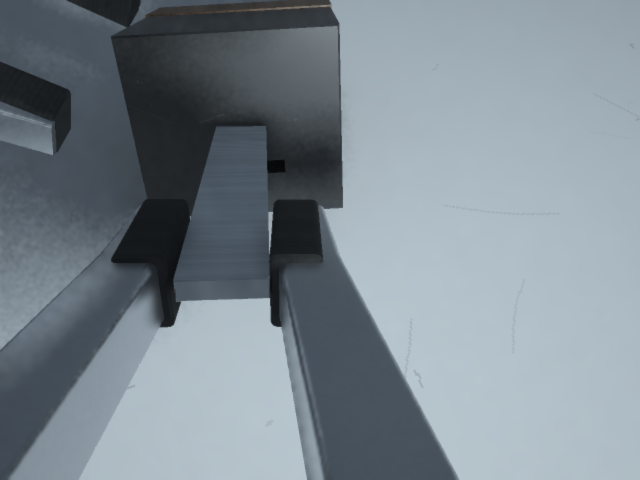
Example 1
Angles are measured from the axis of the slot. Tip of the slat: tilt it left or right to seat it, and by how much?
Right by 3°
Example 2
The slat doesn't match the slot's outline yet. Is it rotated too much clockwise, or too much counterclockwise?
It's rotated too much clockwise.
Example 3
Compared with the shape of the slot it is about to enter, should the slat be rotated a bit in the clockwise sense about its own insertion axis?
No
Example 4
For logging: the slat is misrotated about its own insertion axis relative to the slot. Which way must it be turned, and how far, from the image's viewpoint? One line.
counterclockwise 4 degrees
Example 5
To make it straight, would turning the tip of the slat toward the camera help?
Yes
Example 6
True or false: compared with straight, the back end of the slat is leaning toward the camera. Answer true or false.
true
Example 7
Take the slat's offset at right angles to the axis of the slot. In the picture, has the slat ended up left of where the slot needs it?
Yes
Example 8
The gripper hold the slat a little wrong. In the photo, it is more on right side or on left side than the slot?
Left side
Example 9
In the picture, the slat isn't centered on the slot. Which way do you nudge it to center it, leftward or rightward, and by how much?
Rightward, 8.6 mm
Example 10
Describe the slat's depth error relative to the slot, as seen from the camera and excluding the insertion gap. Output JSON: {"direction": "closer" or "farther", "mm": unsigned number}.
{"direction": "closer", "mm": 13.4}
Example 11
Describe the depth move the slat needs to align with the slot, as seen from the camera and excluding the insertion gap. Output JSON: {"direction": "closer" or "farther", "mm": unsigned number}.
{"direction": "farther", "mm": 13.4}
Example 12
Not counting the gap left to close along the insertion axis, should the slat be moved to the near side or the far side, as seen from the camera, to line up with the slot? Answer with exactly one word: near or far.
far
